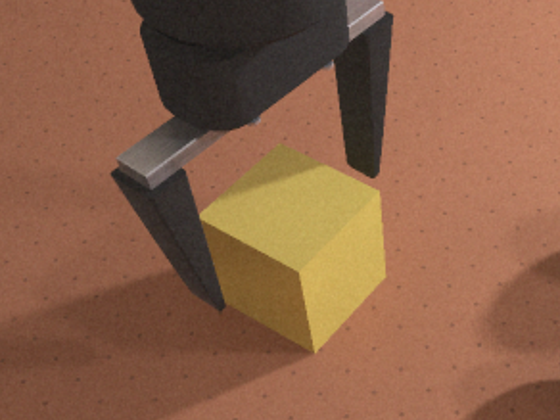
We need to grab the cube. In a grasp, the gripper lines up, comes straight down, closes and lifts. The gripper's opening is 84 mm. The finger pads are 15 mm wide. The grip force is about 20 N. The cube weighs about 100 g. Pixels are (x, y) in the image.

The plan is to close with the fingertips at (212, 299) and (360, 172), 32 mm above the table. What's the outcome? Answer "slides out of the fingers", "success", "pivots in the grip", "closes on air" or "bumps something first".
success
